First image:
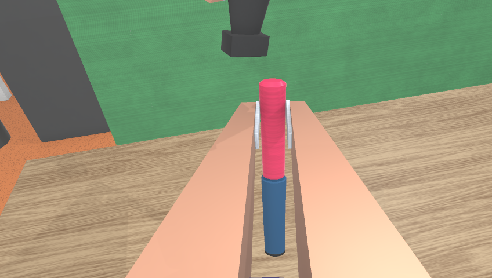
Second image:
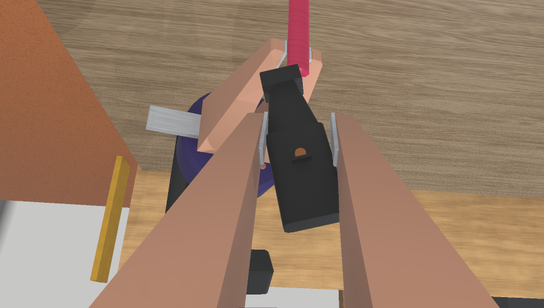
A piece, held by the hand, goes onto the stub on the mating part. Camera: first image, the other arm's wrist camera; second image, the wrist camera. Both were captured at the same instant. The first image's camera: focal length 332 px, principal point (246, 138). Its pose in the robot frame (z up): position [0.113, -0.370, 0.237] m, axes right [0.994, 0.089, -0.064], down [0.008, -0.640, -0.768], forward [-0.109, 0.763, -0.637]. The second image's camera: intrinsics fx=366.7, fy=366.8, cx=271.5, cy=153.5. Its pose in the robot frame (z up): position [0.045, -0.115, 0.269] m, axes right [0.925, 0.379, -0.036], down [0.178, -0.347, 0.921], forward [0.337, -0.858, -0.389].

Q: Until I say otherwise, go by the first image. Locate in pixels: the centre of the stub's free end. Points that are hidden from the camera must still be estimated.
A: (272, 80)

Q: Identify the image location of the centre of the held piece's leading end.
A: (243, 53)

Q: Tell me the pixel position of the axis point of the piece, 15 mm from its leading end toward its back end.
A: (247, 16)

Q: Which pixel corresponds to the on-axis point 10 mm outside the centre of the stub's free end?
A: (272, 58)

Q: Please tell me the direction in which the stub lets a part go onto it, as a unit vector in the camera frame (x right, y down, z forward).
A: [0.06, 0.76, 0.65]

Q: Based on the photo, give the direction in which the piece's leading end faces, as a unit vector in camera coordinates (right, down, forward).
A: [-0.10, 0.87, 0.48]

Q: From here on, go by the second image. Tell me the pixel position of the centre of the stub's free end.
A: (298, 74)

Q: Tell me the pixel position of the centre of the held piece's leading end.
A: (279, 76)

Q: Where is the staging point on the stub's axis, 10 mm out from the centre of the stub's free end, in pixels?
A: (297, 92)

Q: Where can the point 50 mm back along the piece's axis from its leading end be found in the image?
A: (305, 176)

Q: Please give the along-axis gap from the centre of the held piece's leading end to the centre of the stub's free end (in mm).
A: 9 mm

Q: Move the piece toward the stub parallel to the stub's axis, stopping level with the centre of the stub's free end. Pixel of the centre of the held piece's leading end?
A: (280, 59)

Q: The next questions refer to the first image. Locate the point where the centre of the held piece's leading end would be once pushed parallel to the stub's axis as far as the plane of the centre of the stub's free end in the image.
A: (245, 72)

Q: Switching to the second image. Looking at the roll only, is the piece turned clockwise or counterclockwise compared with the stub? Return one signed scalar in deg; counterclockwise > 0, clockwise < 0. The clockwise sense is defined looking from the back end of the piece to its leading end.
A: 29

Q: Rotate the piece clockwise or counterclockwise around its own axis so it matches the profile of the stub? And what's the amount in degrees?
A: Clockwise, 29°

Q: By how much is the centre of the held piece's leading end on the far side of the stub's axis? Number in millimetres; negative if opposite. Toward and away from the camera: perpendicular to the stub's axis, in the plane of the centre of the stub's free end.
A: -11

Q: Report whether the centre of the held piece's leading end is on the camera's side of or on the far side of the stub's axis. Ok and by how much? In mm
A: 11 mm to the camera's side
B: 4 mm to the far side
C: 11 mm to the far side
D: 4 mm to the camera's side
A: A

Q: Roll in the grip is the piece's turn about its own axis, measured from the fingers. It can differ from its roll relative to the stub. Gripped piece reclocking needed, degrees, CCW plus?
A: -5°

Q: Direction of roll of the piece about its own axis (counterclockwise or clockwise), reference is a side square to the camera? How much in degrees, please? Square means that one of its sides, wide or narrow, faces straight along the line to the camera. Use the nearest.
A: Clockwise, 3°

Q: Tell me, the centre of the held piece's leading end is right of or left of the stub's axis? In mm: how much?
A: Left, 8 mm

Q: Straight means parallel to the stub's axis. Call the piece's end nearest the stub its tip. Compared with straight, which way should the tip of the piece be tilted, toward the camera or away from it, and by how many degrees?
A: Toward the camera, 8°

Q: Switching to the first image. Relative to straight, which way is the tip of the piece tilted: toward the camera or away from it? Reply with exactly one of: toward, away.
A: toward

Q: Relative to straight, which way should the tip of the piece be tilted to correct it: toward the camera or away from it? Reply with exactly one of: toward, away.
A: away

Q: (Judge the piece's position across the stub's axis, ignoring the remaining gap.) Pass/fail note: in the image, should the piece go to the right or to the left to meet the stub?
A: To the right

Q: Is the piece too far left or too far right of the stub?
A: left
